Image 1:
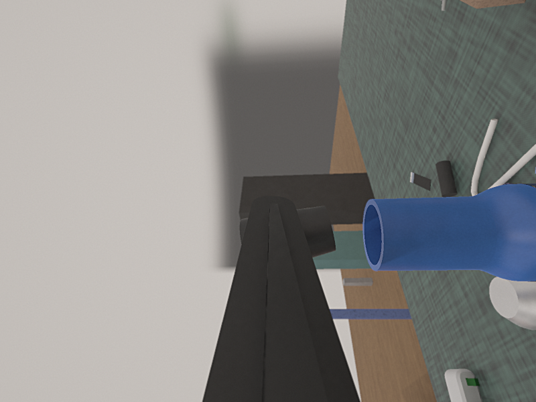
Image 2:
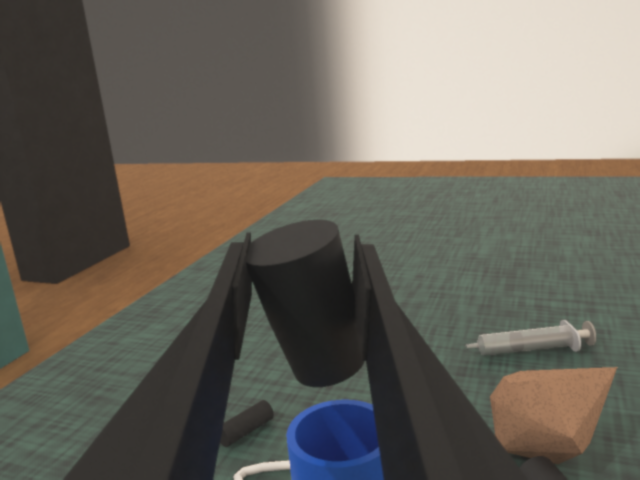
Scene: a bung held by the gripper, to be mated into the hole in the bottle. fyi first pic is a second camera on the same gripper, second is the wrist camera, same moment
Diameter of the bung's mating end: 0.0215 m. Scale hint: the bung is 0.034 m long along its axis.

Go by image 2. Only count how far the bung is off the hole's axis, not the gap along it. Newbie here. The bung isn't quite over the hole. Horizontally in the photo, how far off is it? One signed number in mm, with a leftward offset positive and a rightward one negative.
+1 mm
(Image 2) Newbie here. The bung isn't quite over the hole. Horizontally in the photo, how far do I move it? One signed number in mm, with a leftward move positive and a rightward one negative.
-1 mm
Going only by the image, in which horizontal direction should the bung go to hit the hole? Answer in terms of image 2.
Rightward
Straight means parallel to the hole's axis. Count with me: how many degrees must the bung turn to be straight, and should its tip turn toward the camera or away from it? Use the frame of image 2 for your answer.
3.7 degrees, toward the camera.
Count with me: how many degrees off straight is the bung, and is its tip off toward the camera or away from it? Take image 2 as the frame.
3.7 degrees, away from the camera.
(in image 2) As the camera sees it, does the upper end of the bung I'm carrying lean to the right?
No
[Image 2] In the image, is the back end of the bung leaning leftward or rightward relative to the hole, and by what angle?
Leftward, 11.0°
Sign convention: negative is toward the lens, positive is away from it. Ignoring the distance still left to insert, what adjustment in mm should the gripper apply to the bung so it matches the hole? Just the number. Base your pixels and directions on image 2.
-7
